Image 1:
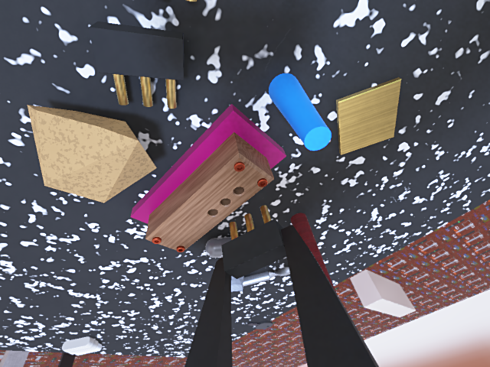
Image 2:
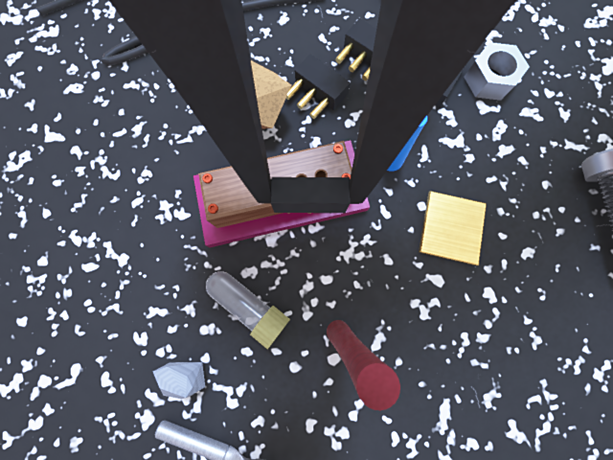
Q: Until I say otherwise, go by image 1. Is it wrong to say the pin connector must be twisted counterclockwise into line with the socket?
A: No
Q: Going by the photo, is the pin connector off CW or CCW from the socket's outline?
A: It's off 14° CW.
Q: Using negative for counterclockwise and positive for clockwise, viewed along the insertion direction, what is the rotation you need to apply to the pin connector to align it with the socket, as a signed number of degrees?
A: -14°
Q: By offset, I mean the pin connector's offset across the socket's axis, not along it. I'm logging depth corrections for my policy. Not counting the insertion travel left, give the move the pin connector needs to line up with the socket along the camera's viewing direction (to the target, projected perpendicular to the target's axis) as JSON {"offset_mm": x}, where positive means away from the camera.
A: {"offset_mm": -14.7}
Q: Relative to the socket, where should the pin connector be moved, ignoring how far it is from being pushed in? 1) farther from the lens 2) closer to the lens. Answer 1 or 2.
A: 2
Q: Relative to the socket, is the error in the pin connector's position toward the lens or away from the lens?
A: Away from the lens
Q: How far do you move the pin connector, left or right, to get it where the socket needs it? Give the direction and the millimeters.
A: 12.5 mm left
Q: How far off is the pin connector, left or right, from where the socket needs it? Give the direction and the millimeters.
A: 12.5 mm right
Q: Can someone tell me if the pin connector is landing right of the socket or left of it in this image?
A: It's landing right of it.
